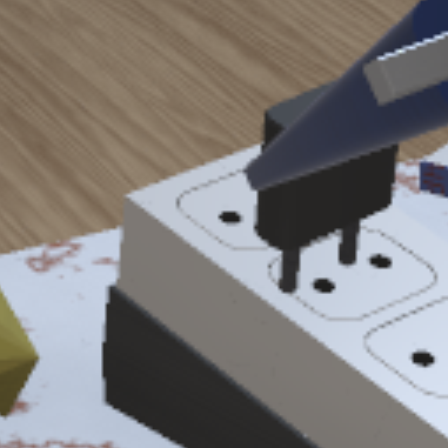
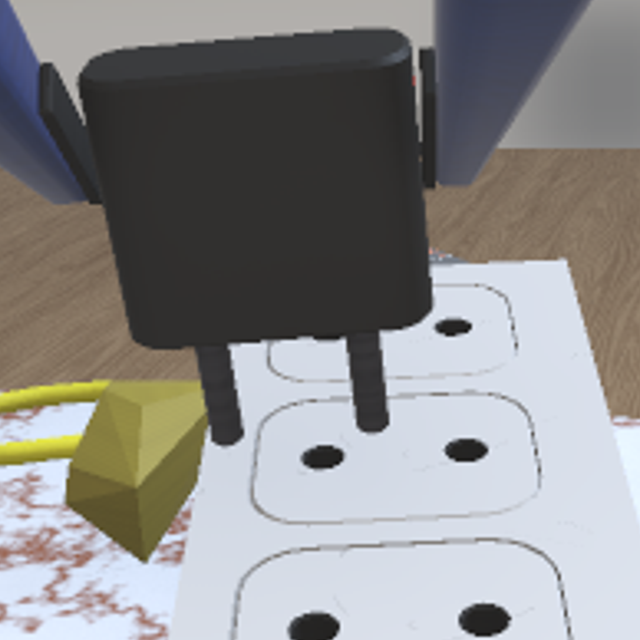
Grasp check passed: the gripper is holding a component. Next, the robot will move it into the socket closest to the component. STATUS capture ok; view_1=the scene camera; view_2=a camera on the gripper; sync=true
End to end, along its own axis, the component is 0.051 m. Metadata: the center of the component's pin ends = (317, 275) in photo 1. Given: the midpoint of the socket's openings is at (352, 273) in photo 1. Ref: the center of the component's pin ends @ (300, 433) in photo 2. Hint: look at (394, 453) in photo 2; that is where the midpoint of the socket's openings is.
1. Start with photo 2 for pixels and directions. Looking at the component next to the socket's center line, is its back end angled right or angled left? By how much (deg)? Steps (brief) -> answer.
Tip at (300, 433)
50 mm back along its center line: (245, 60)
If it were straight, that would be at (264, 58)
The difference has a component of 19.1 px left
At about 8.93 px/mm, that's 19.1 / 8.93 = 2.1 mm
Its back end leans asin(2.1 / 50) = 2° that way, so its tip points right
Final answer: left, 2 degrees
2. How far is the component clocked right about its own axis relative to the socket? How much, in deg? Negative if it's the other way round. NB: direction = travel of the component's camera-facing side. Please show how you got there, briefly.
Across its tip, its midline runs from (212, 440) to (389, 425)
Matched to the socket, that would run from (212, 440) to (389, 425)
So it's rolled about 0°
Final answer: 0
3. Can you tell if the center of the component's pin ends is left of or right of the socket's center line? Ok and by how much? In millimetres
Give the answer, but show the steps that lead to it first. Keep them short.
Tip at (300, 433), socket at (394, 453)
Gap along the axis ≈ 3.9 mm
Pushed straight in, it lands at (303, 458)
Its miss has a component of 91.4 px left
Scale that way ≈ 7.58 px/mm
Offset = 91.4 / 7.58 = 12.1 mm
Final answer: left, 12.1 mm
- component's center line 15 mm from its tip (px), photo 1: (322, 224)
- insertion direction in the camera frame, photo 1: [-0.09, 0.85, 0.52]
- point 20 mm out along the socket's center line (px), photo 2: (386, 320)
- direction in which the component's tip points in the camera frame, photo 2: [0.07, 0.86, 0.51]
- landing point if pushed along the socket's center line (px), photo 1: (315, 289)
